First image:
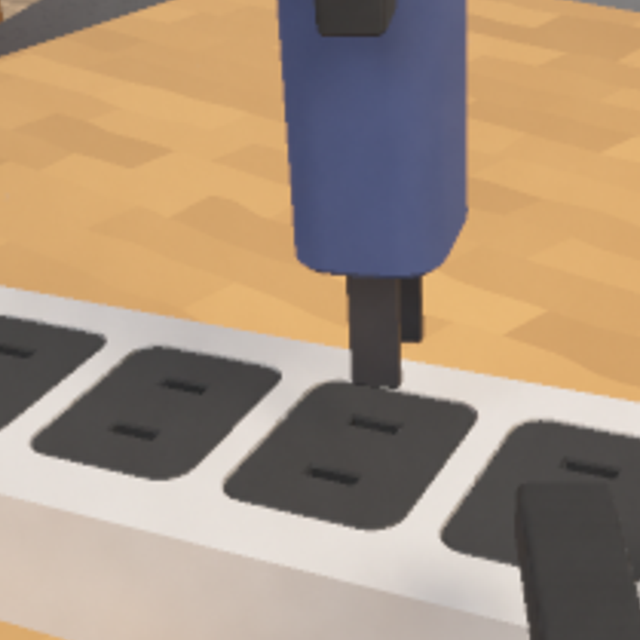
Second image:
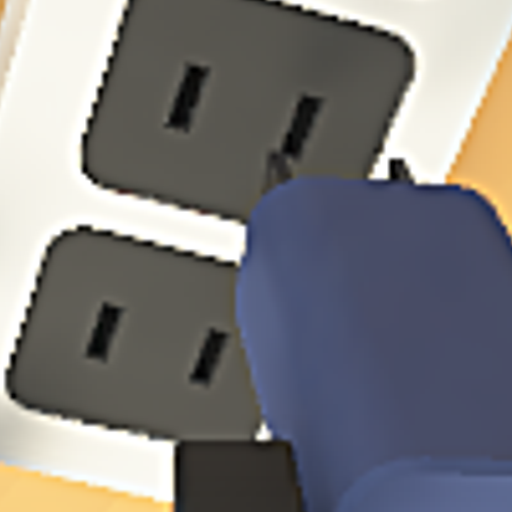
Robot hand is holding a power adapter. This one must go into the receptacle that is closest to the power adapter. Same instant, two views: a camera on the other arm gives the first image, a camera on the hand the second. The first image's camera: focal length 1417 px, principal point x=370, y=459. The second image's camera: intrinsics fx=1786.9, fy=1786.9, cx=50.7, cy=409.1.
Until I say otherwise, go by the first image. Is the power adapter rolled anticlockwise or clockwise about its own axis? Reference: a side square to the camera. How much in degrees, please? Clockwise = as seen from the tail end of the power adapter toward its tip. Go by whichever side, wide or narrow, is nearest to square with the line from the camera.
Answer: clockwise, 15°

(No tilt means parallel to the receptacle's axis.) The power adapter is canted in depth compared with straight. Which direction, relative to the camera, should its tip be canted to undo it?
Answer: Away from the camera

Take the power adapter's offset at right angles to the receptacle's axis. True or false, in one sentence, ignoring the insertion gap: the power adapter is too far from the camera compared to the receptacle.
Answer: True, it is too far from the camera.

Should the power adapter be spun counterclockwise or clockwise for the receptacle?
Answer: Clockwise

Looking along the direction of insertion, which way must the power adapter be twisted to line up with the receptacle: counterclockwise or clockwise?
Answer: clockwise

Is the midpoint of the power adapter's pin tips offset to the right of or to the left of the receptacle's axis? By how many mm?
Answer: right, 5.4 mm
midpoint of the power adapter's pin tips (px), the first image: x=388, y=362
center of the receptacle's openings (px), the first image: x=353, y=448
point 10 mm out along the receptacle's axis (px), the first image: x=348, y=382
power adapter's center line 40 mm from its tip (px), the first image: x=377, y=58
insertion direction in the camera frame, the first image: [0.06, 0.83, 0.55]
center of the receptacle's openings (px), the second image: x=245, y=112
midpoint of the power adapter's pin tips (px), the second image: x=330, y=180
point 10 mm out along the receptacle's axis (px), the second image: x=255, y=154
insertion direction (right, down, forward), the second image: [-0.02, -0.56, 0.83]
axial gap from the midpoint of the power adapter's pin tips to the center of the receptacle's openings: 8.3 mm
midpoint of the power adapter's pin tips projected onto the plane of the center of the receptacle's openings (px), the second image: x=319, y=145
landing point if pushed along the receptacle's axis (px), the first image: x=391, y=416
